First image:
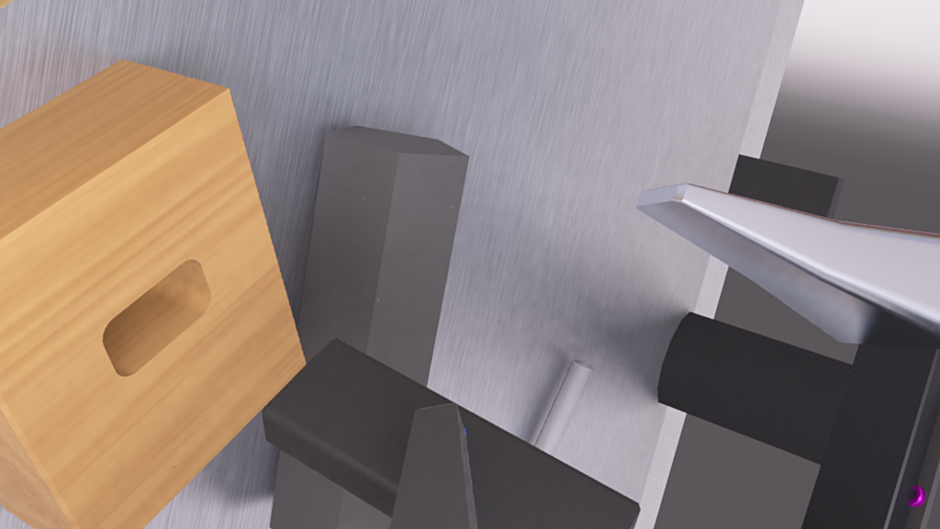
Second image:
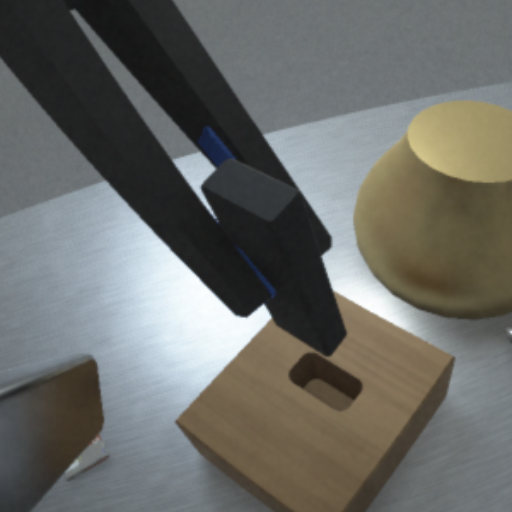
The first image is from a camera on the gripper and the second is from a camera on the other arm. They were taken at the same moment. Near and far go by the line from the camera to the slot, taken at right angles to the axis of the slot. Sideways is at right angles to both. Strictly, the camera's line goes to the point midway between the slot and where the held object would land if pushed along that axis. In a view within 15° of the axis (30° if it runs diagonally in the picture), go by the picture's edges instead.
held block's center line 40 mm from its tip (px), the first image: (493, 499)
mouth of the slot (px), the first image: (159, 317)

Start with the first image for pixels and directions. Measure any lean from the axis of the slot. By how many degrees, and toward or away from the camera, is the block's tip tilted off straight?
8 degrees, toward the camera.

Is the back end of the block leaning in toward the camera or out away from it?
away
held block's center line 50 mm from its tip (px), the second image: (263, 223)
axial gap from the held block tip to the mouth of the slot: 35.0 mm
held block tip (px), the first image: (300, 387)
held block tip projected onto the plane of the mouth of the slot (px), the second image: (321, 385)
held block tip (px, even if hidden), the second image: (310, 328)
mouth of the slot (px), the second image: (325, 380)
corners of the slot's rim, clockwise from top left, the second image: (308, 348), (367, 384), (343, 415), (283, 376)
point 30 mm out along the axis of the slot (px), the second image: (316, 332)
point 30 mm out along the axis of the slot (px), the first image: (276, 369)
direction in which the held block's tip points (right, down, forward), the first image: [-0.85, -0.40, 0.35]

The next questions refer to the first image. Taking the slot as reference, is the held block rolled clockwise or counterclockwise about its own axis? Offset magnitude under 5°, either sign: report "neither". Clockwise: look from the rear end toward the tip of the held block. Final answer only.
neither
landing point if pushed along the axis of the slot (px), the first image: (163, 324)

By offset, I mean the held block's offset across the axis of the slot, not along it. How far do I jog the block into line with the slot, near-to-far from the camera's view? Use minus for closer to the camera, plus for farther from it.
-1.9 mm

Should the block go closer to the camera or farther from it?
Closer

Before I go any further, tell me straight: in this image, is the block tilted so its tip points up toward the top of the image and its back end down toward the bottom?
Yes

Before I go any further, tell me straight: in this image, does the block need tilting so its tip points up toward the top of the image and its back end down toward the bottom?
No

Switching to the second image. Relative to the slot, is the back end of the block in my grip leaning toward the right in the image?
No

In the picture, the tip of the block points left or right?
right

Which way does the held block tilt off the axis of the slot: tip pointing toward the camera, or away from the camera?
away

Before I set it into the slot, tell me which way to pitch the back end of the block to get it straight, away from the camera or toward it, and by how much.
Away from the camera by 7°
